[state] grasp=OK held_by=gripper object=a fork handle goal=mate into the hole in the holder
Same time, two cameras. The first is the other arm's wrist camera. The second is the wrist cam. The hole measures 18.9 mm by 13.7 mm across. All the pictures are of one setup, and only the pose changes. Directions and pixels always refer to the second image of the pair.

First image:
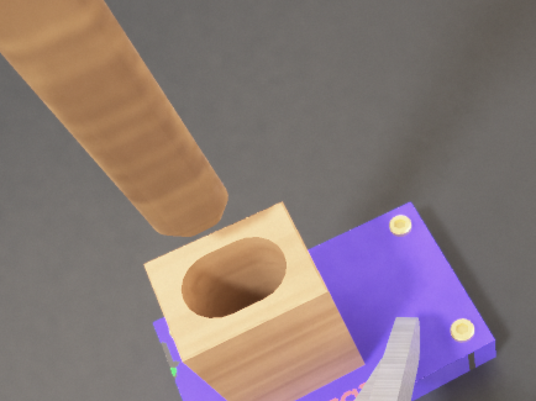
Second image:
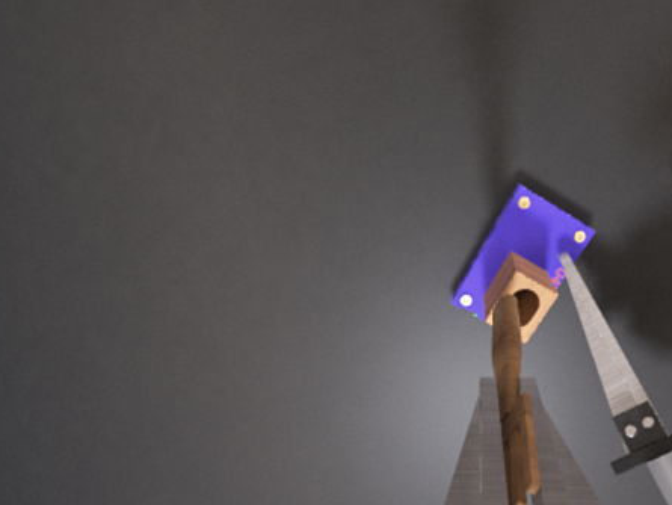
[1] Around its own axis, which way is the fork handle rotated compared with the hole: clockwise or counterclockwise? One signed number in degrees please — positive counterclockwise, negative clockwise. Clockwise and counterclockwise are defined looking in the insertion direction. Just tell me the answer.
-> 3
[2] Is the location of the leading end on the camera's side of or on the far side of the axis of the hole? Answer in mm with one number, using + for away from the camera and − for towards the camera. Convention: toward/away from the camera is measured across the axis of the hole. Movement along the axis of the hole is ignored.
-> -6
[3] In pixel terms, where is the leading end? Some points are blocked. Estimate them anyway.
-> (504, 305)
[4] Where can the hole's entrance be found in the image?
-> (521, 308)
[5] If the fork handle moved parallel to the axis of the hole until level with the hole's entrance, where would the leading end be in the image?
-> (503, 300)

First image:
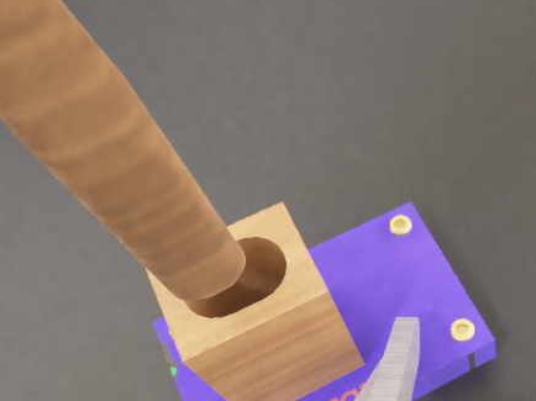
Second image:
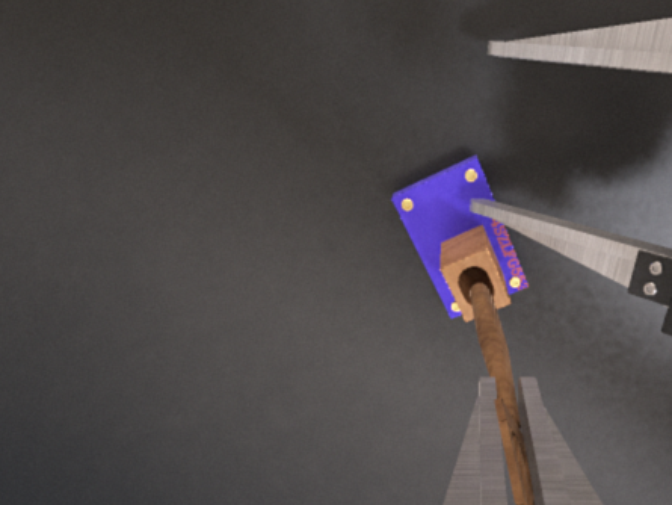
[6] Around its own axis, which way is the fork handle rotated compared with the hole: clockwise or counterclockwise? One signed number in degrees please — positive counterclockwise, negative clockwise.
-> 4
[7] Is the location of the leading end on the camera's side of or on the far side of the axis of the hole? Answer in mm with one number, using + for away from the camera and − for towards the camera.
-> 3
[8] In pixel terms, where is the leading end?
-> (481, 294)
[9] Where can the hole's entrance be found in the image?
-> (476, 287)
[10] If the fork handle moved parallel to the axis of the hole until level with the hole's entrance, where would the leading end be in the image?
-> (480, 291)
